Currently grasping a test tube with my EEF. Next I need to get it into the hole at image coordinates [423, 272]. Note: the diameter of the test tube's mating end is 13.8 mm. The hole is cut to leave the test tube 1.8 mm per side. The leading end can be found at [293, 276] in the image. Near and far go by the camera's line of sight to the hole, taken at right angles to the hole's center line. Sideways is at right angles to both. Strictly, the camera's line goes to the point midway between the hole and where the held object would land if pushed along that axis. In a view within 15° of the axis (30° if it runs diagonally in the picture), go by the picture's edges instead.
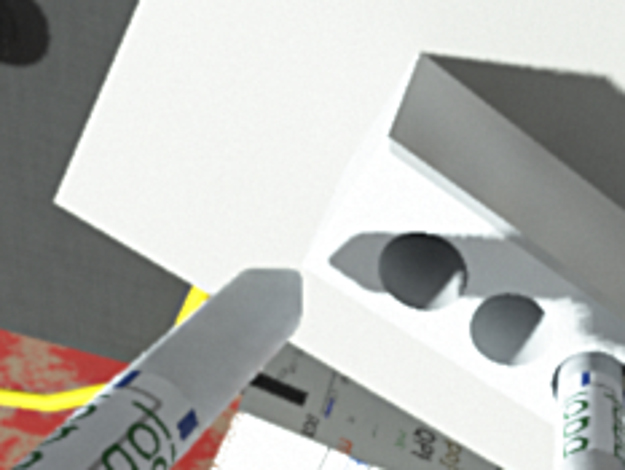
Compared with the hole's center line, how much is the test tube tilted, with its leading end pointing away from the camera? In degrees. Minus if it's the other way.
+1
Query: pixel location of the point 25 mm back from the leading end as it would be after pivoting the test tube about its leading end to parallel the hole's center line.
[261, 350]
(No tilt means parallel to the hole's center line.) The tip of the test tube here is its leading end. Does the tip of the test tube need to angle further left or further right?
Further left
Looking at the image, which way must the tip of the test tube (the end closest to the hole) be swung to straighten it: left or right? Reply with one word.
left
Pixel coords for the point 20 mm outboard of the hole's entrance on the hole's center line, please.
[409, 327]
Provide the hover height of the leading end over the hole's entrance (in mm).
7.4
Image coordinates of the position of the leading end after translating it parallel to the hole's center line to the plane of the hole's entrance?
[302, 257]
